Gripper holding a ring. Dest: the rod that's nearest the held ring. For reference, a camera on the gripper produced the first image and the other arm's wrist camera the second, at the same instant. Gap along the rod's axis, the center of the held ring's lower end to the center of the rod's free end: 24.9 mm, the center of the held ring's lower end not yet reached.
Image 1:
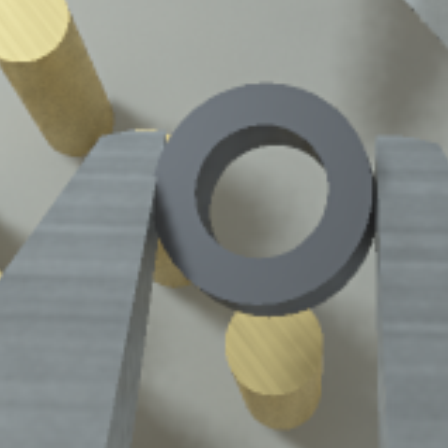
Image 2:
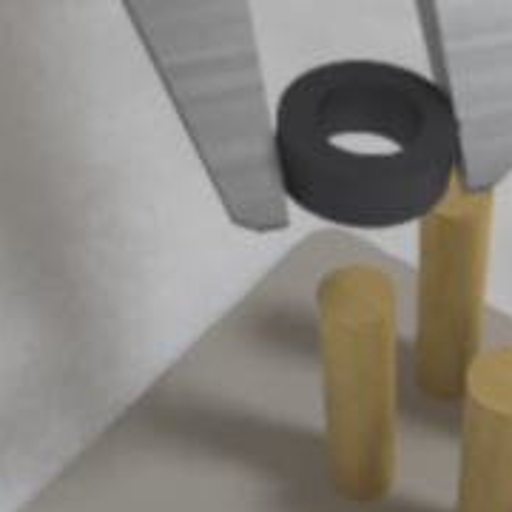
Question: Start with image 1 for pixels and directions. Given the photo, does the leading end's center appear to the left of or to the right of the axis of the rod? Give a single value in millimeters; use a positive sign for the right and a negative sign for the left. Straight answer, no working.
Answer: 0.5
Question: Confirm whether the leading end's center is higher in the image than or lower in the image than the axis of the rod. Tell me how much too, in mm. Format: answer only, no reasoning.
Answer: 6.5 mm higher
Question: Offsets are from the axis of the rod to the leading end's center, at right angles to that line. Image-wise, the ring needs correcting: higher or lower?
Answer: Lower
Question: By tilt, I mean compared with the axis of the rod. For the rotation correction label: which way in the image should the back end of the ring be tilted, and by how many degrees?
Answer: Right, 7°
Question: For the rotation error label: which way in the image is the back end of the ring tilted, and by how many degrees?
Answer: Left, 7°
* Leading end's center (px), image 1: [273, 208]
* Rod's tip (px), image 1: [274, 343]
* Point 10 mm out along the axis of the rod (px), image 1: [271, 327]
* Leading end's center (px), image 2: [361, 168]
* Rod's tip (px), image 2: [355, 294]
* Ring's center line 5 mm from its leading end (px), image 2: [367, 125]
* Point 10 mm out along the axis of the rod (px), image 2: [353, 231]
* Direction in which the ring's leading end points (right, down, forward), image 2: [-0.07, 0.64, 0.76]
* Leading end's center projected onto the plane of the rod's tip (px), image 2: [366, 340]
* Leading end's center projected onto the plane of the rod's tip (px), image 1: [280, 268]
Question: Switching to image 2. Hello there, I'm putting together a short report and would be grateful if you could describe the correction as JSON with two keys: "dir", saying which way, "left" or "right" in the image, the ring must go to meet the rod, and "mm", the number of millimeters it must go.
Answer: {"dir": "left", "mm": 1.0}
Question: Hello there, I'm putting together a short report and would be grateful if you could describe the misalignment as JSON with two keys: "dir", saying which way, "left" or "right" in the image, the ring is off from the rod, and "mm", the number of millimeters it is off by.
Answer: {"dir": "right", "mm": 1.0}
